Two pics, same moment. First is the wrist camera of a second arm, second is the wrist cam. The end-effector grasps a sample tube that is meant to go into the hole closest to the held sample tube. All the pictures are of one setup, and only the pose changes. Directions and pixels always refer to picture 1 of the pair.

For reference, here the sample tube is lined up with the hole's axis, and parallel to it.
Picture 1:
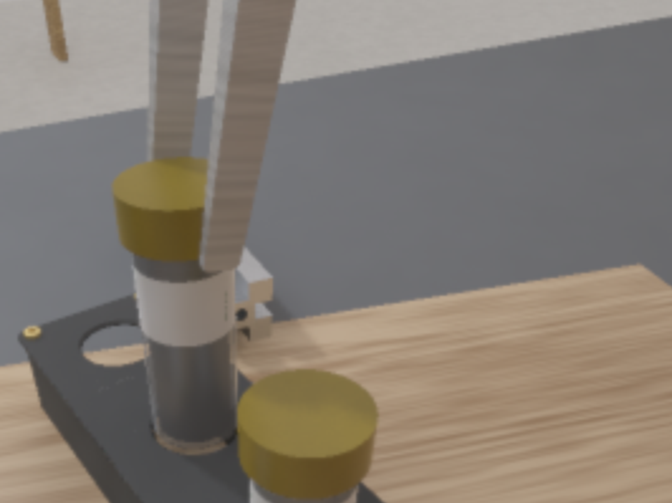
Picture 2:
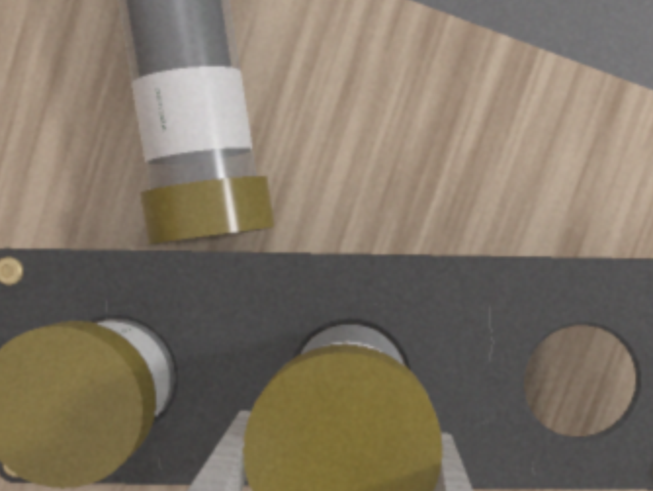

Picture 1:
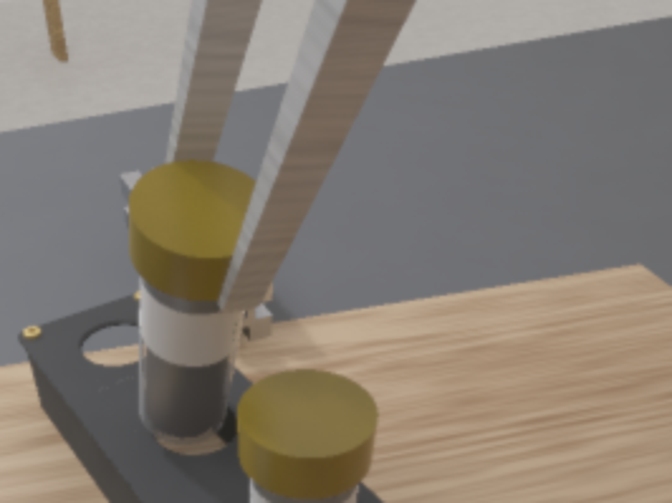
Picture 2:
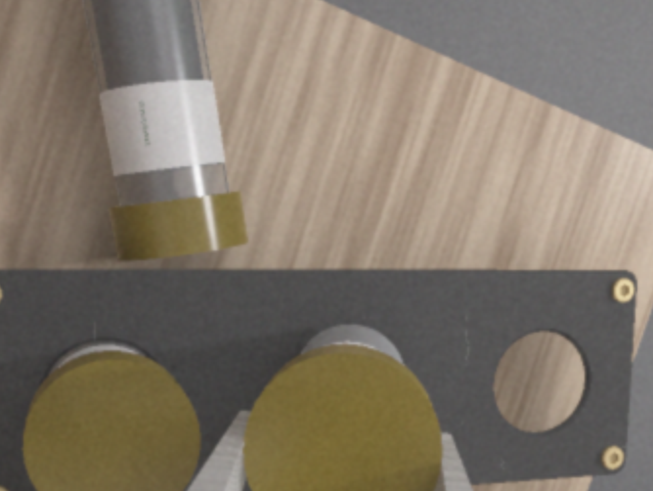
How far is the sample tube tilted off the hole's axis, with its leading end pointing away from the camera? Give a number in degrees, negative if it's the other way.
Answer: +16
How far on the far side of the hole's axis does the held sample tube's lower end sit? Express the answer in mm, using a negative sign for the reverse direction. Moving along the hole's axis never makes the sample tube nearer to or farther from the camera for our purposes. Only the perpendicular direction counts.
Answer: -1

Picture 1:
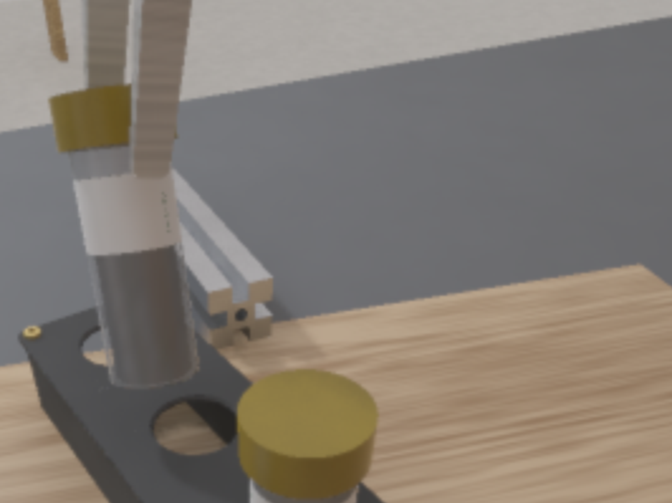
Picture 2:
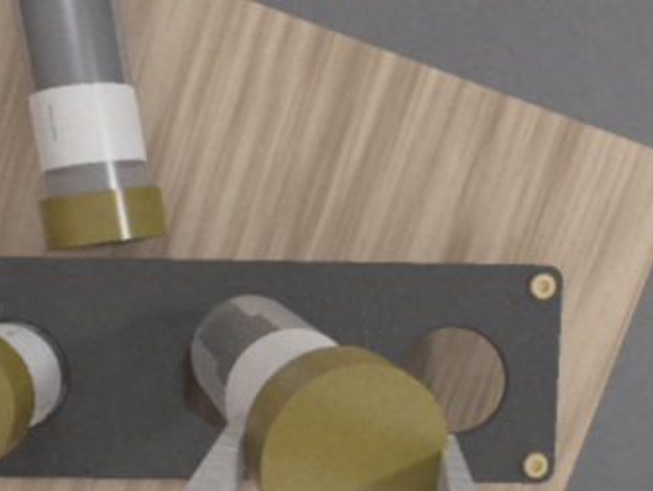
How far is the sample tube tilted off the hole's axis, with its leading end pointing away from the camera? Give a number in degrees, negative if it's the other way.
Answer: -21
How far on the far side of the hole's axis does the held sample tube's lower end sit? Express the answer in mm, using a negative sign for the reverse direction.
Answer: +1

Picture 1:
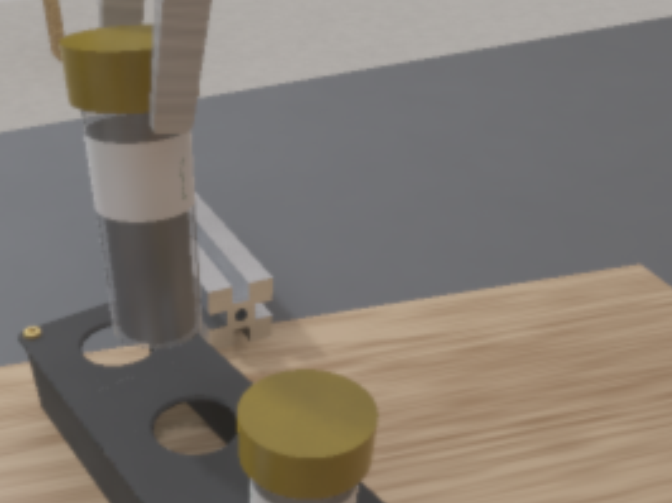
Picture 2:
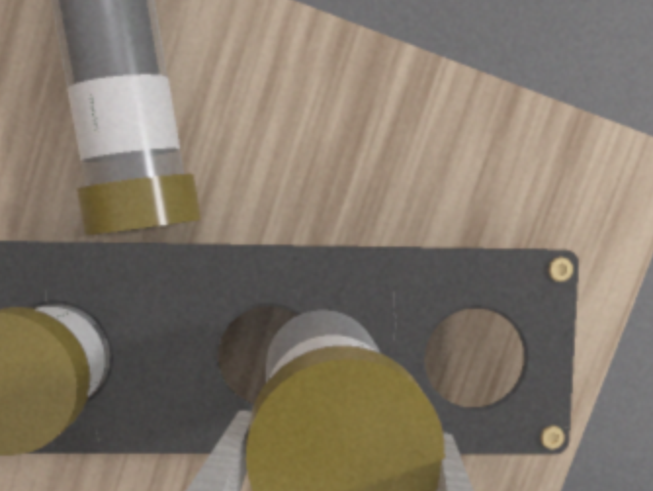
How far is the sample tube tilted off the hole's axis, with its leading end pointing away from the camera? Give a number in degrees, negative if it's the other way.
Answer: -4
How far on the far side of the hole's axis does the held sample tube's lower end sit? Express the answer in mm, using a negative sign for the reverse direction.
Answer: +12

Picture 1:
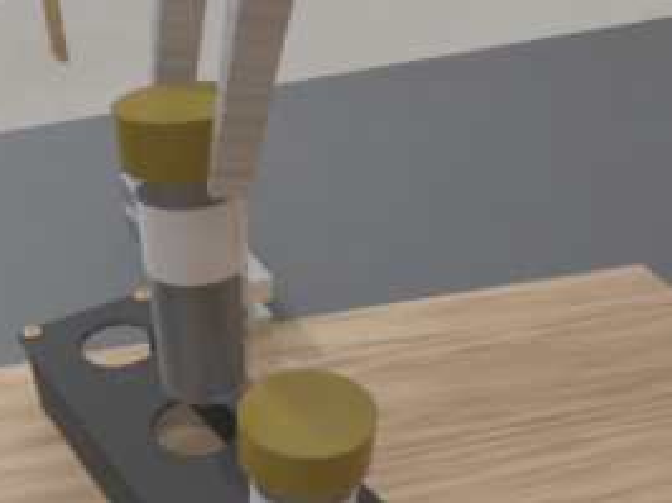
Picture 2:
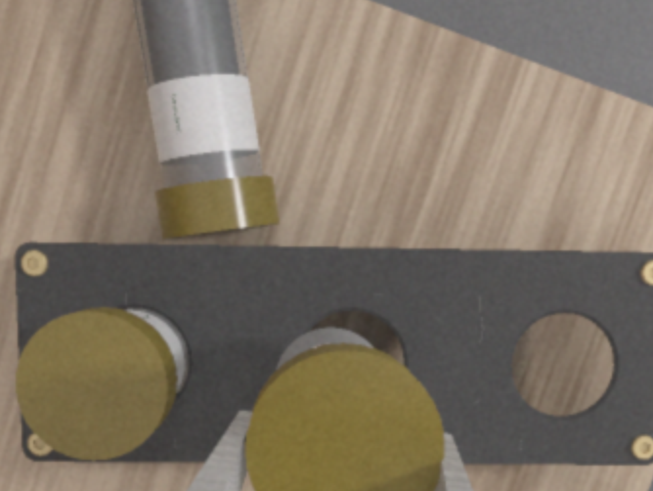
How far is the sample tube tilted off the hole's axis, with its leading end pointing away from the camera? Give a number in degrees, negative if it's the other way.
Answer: -2
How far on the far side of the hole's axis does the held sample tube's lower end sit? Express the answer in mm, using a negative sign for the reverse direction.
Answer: -4
